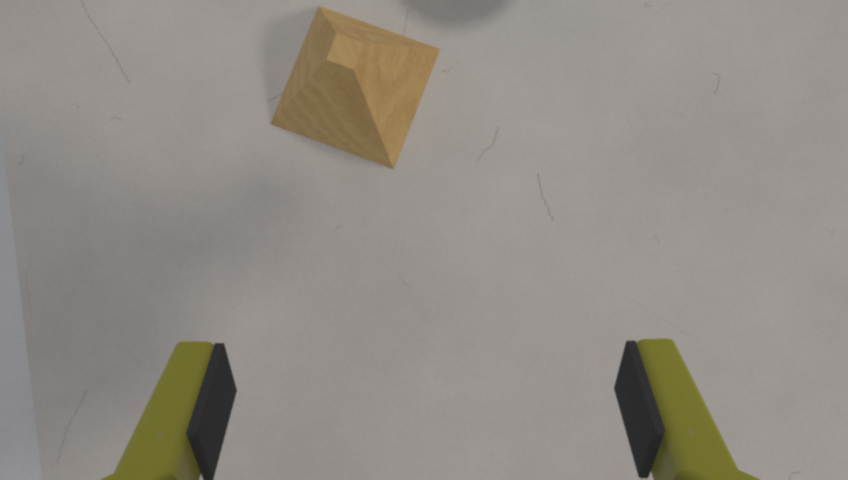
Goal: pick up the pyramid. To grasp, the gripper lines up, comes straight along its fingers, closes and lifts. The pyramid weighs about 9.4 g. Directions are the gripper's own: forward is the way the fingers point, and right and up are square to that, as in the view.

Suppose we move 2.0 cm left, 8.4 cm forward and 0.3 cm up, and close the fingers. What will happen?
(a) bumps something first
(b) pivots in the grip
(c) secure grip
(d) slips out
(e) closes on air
e
